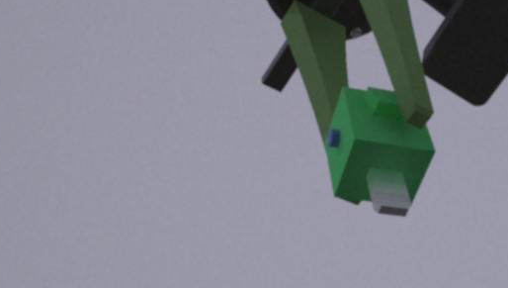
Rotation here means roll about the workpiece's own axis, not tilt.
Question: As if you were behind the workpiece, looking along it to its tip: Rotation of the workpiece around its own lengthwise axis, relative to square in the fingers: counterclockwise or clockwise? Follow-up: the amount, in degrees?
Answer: 17° clockwise

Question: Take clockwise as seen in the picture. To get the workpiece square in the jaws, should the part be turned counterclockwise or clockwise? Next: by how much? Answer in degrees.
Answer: 17° clockwise

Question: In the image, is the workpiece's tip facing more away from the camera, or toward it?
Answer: Toward
